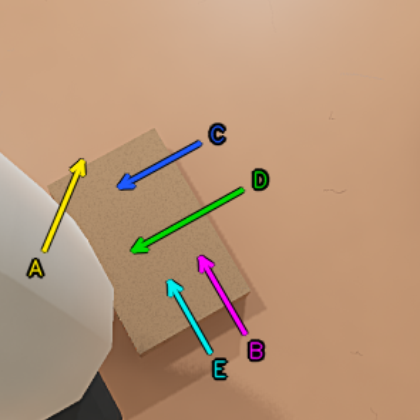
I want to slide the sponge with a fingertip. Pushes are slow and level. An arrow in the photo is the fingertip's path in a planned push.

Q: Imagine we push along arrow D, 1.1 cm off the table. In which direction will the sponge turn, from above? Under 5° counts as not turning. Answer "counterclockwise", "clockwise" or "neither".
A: neither
